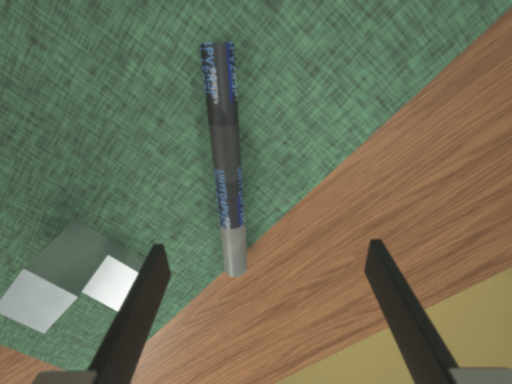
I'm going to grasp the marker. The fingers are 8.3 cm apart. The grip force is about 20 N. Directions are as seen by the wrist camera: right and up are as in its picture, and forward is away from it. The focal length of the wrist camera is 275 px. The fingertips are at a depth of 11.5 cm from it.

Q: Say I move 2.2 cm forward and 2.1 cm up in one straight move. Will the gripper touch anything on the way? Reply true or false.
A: false
